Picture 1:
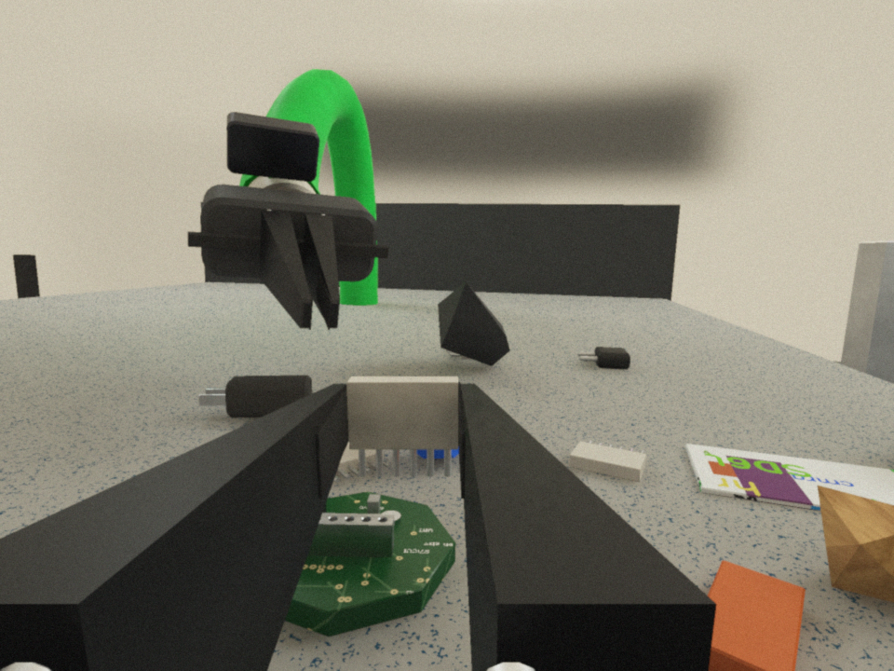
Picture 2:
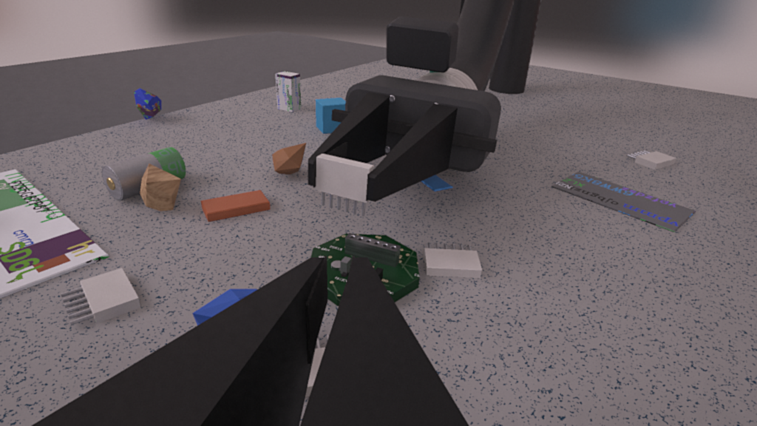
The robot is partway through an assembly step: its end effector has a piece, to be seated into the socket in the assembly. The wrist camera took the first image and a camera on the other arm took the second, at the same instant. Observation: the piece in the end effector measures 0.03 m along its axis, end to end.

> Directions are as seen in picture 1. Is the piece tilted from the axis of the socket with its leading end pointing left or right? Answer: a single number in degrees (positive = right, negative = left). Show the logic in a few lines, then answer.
Leading end at (405, 475)
20 mm back along its center line: (403, 411)
If it were straight, that would be at (405, 411)
The difference has a component of 1.9 px left
At about 3.43 px/mm, that's 1.9 / 3.43 = 0.6 mm
Its tail end leans asin(0.6 / 20) = 2° that way, so its leading end points right
=> +2

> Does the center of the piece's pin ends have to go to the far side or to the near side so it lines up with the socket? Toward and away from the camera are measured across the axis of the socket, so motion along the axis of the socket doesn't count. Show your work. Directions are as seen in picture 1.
Picture 1: leading end at (405, 475), socket at (341, 518)
Picture 2: leading end at (342, 210), socket at (372, 241)
Let g be the gap along the axis, d the offset away from picture 1's camera, and s the offset to the right in picture 1
s ≈ 19.1 mm
In picture 1 it looks 10.7 mm out along the axis: 0.87 g + 0.48 d - 0.03 s = 10.7
In picture 2 it looks 17.2 mm out along the axis: 0.85 g - 0.52 d + 0.13 s = 17.2
Solving: g = 15.0 mm, d = -3.7 mm
=> far side
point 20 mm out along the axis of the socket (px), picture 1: (340, 456)
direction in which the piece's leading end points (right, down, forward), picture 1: [0.00, 0.98, 0.20]
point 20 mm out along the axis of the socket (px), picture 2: (373, 210)
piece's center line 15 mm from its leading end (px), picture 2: (343, 186)
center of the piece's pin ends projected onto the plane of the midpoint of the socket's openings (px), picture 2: (342, 233)
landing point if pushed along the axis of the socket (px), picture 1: (404, 522)
